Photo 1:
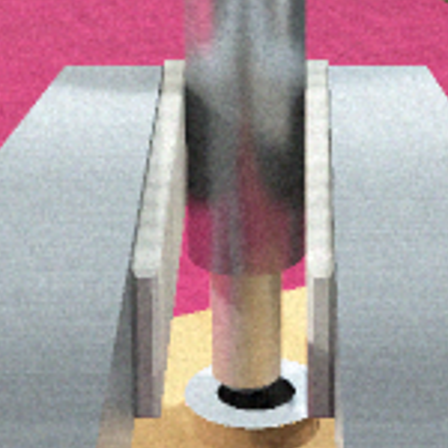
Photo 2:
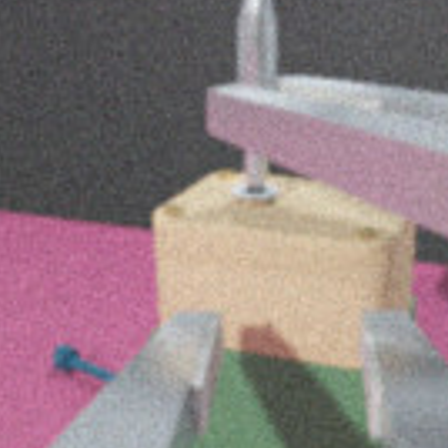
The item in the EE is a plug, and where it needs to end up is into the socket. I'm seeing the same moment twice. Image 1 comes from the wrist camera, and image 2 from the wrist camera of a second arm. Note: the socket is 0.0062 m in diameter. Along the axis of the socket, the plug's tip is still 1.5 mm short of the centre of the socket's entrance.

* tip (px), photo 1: (247, 380)
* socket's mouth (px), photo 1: (256, 391)
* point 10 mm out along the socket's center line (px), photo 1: (254, 274)
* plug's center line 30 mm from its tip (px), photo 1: (245, 15)
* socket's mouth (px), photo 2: (255, 190)
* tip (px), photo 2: (256, 186)
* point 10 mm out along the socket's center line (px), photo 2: (255, 151)
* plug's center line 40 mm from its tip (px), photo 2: (257, 21)
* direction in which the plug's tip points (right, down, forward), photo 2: [-0.02, 0.94, 0.33]
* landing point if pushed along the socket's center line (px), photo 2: (256, 191)
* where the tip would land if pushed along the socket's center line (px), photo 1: (247, 397)
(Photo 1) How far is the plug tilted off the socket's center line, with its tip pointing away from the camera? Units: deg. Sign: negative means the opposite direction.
0.6
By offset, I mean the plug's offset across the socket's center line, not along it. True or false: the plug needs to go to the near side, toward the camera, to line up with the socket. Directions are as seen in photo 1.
False
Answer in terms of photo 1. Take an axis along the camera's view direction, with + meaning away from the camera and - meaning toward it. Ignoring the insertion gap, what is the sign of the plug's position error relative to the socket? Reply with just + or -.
-
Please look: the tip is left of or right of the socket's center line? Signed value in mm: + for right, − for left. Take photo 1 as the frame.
-1
